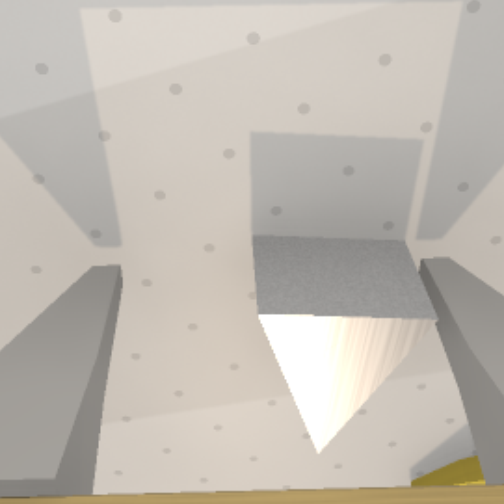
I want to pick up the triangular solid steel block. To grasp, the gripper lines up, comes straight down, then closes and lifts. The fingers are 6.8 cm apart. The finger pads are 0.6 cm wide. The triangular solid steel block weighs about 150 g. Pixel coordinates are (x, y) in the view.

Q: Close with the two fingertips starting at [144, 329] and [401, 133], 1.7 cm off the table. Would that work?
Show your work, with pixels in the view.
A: Way in: clear.
Between the pads: nothing. They close 0.6 cm to the side of it.
Answer: No.
